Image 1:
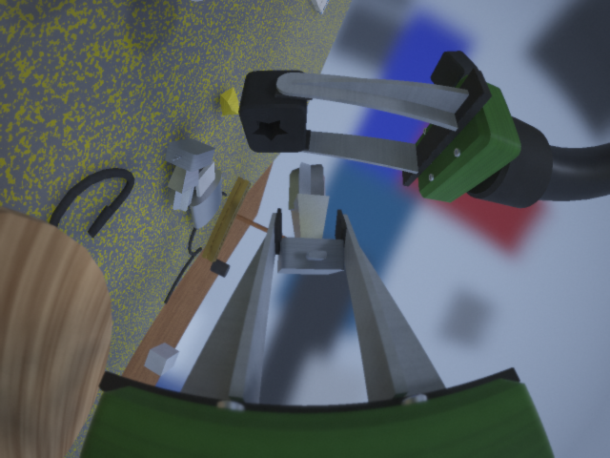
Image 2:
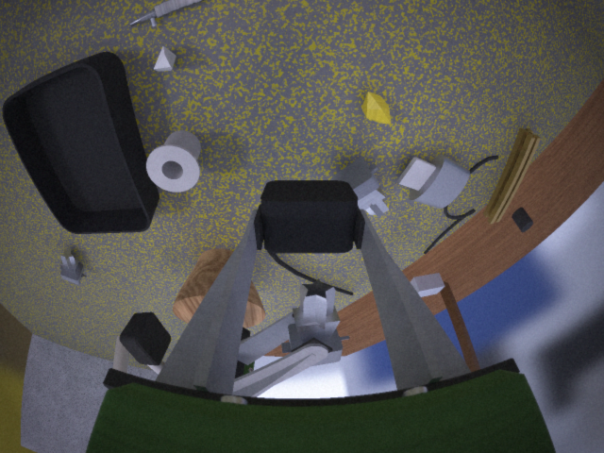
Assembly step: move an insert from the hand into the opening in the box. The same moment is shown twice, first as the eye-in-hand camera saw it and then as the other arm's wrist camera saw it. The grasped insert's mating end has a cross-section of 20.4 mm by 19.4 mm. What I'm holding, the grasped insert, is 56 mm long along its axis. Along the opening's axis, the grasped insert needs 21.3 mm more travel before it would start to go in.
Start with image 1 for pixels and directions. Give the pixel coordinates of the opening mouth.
[269, 130]
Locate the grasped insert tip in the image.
[308, 169]
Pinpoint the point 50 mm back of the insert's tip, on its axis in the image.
[307, 259]
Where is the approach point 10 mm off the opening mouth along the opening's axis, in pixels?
[268, 144]
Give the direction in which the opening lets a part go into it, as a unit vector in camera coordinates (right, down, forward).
[0.01, -0.97, 0.24]
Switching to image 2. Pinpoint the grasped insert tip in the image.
[317, 288]
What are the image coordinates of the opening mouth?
[302, 235]
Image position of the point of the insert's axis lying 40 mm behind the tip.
[314, 334]
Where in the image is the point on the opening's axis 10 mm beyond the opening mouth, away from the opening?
[302, 250]
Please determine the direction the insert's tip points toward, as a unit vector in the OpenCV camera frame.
[0.00, -0.90, -0.44]
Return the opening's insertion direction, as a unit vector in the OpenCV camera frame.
[0.00, -0.90, -0.44]
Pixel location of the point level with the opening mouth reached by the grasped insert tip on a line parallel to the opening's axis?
[318, 256]
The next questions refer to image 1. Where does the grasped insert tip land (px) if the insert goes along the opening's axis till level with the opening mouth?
[308, 137]
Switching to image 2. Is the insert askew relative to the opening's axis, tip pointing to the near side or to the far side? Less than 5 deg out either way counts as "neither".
neither
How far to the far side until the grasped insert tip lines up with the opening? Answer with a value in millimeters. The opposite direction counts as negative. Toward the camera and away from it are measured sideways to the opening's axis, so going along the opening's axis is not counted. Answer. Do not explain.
+22.2
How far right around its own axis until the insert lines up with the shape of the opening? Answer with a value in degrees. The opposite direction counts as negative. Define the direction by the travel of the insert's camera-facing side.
-9
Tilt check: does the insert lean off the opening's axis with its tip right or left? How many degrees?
0 deg
